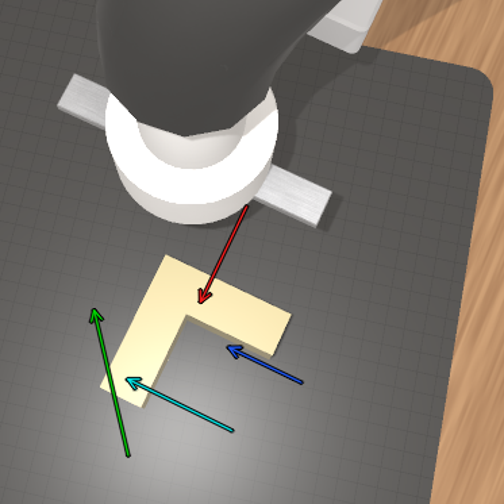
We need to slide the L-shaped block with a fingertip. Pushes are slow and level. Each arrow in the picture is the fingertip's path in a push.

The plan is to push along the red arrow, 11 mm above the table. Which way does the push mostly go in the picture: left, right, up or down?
down

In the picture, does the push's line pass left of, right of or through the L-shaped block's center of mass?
Through it

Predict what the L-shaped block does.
It slides along with almost no turn.
